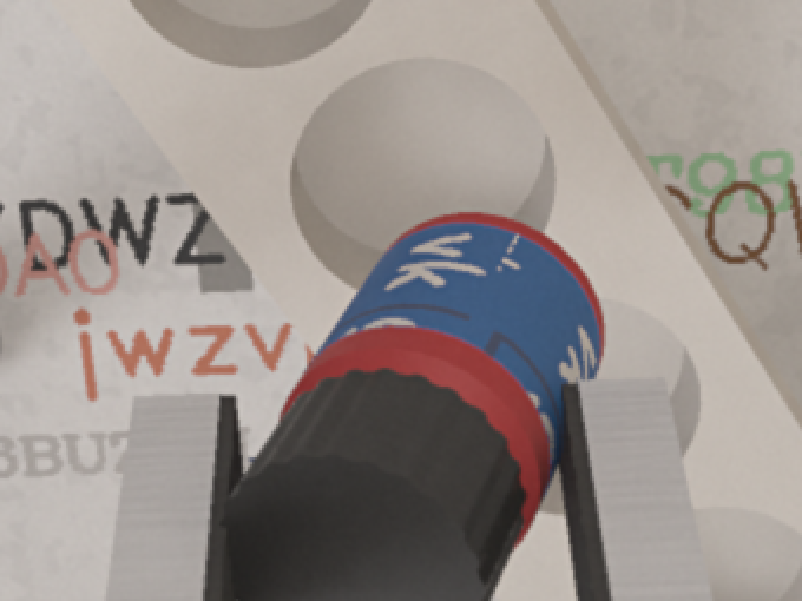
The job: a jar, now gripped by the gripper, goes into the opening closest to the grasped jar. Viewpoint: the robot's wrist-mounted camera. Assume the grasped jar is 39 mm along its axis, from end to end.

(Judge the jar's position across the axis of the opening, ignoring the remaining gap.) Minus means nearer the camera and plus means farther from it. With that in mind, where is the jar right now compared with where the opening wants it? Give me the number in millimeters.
+3.0 mm
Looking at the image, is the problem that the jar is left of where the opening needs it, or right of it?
It's right of it.
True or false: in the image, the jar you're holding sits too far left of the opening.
False
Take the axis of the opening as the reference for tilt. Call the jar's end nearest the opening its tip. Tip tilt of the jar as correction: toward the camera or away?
As correction, the tip should be tilted 2° away from the camera.
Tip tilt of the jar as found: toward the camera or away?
As found, the tip is tilted 2° toward the camera.
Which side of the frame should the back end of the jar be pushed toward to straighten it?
Right
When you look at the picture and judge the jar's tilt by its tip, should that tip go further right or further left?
The tip should go further left.
